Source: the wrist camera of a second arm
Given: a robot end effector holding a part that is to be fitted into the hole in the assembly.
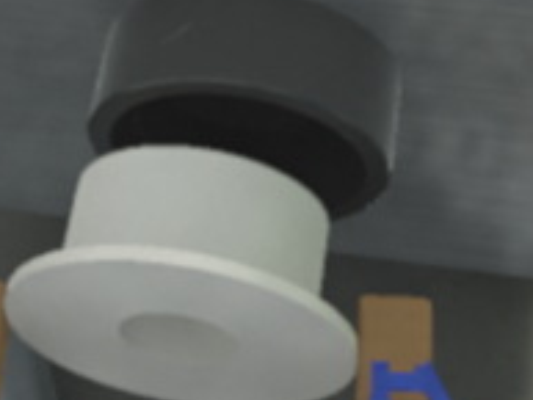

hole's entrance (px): (237, 158)
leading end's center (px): (202, 209)
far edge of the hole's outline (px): (226, 213)
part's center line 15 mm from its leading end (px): (185, 303)

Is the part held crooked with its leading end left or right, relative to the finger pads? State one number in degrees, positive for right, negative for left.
5

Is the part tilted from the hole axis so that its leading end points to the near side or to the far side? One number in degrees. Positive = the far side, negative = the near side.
1

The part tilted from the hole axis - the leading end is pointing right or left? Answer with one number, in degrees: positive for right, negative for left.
0
